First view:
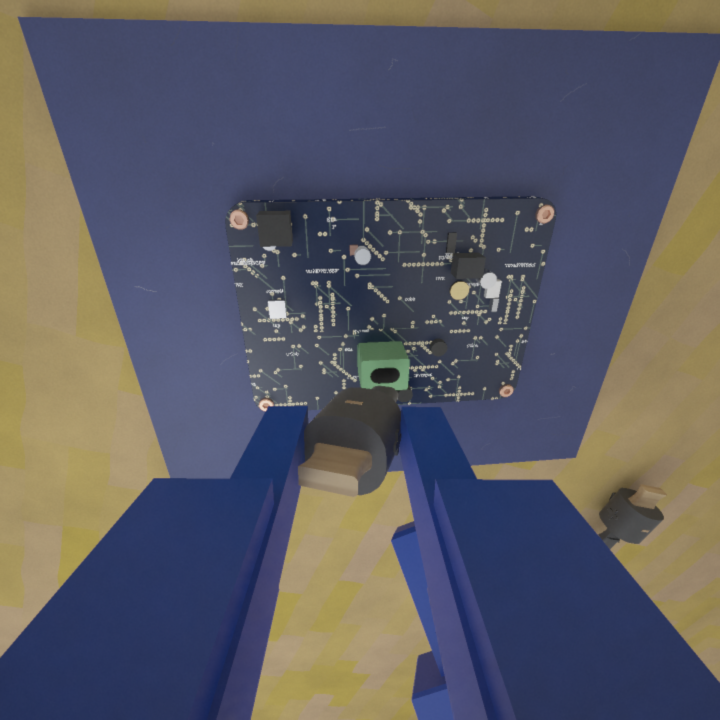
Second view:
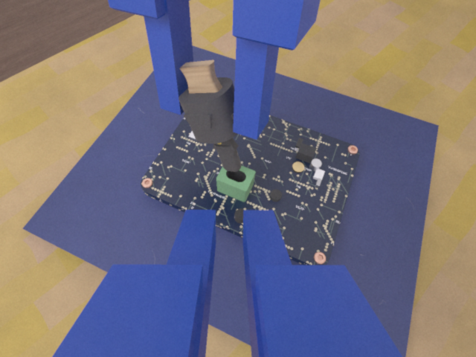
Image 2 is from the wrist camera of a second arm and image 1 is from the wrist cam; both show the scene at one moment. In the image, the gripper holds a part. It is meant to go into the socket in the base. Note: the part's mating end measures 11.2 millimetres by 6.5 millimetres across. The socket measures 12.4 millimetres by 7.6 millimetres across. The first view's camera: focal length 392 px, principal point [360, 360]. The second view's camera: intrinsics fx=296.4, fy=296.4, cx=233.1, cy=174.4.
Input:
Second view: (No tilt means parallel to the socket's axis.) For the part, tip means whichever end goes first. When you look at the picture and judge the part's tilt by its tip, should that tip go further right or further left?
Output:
The tip should go further left.

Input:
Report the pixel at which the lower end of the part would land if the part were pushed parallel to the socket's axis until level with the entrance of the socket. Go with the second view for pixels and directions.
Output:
[232, 176]

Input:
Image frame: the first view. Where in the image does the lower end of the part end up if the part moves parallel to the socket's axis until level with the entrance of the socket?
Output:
[381, 379]

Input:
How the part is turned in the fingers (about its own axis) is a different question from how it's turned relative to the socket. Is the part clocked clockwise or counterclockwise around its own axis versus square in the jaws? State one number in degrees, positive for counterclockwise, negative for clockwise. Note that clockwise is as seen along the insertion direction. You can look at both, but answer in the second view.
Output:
0

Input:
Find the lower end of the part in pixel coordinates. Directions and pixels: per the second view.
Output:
[232, 168]

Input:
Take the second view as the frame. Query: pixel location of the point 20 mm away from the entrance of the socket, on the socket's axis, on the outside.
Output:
[236, 157]

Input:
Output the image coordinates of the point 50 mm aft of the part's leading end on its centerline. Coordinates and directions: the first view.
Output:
[340, 459]

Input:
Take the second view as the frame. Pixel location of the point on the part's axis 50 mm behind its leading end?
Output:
[204, 86]

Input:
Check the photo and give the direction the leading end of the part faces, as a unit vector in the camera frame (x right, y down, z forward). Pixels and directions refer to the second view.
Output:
[0.26, 0.73, 0.63]

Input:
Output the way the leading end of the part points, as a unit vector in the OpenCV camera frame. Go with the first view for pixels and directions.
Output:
[0.30, -0.29, 0.91]

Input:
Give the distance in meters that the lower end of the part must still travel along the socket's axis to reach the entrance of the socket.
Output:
0.0099 m

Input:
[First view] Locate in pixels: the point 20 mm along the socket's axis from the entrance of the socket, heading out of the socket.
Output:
[393, 404]

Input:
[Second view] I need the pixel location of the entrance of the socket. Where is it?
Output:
[236, 175]

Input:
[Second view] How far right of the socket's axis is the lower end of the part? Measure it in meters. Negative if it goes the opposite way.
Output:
-0.0020

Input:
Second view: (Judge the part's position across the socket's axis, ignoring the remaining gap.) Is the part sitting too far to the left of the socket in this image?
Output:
Yes

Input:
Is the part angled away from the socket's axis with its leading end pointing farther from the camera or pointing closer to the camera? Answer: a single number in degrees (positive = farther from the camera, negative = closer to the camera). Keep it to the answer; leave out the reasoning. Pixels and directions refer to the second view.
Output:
-20

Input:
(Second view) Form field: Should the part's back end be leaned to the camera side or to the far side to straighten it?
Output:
The back end should be leaned 20° to the camera side.

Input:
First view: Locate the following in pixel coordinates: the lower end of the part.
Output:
[385, 392]

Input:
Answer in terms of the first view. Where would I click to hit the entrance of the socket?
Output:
[385, 375]

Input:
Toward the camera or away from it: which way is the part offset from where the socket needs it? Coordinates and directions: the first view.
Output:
Away

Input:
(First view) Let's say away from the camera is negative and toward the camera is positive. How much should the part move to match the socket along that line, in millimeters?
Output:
+1.2 mm
